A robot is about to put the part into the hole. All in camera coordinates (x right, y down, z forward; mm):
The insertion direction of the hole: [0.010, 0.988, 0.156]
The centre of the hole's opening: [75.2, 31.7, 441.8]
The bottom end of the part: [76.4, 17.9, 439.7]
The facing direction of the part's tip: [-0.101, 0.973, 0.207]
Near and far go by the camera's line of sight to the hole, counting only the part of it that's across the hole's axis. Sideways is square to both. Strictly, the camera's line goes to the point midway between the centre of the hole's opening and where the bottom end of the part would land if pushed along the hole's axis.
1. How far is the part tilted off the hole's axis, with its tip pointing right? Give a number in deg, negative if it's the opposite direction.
-7

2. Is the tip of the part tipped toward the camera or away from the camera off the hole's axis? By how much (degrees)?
2 deg away

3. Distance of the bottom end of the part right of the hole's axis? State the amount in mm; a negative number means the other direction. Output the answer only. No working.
1.2
